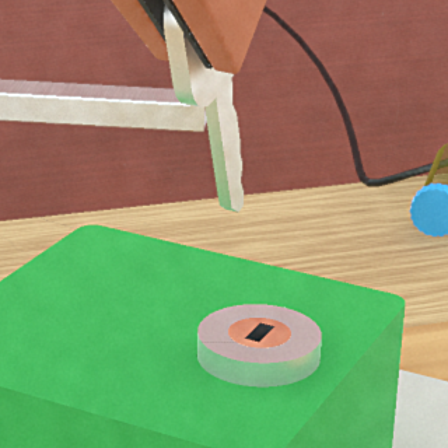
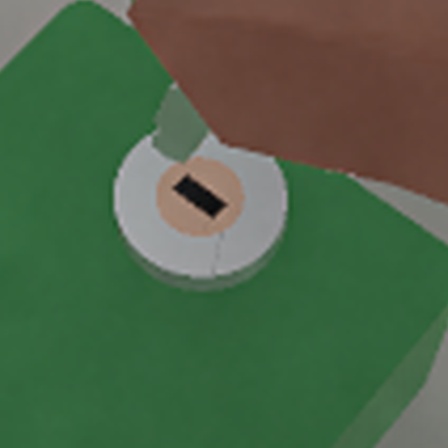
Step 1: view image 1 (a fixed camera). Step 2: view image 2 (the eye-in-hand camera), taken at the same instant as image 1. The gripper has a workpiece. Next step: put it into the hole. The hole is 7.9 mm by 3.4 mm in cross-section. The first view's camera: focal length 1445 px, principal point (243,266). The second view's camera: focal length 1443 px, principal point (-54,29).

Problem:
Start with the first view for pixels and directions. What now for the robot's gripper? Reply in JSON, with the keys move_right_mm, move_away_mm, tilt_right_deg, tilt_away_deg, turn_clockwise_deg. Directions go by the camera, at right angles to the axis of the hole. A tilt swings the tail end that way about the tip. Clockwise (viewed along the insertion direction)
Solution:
{"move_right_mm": 6.1, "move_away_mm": -3.0, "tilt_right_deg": 8, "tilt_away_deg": 15, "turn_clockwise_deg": 0}
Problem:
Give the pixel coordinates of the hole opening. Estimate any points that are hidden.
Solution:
(259,332)
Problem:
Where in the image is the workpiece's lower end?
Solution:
(234,207)
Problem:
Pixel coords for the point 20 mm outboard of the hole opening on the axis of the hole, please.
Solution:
(263,245)
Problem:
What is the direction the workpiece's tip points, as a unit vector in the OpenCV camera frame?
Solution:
[0.11, 0.76, 0.65]
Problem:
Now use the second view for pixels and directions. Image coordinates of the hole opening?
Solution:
(199,196)
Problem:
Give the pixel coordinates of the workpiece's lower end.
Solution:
(165,145)
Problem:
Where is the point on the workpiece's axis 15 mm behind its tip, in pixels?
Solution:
(188,113)
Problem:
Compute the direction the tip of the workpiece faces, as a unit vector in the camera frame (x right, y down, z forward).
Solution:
[-0.05, 0.34, 0.94]
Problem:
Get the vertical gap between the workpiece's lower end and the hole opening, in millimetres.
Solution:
26.7 mm
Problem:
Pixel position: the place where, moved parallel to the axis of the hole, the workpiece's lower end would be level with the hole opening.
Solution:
(169,227)
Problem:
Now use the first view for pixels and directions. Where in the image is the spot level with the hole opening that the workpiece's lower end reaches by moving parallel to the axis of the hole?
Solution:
(230,324)
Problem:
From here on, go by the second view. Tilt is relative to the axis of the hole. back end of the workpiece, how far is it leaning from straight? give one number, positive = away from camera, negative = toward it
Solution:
-12°
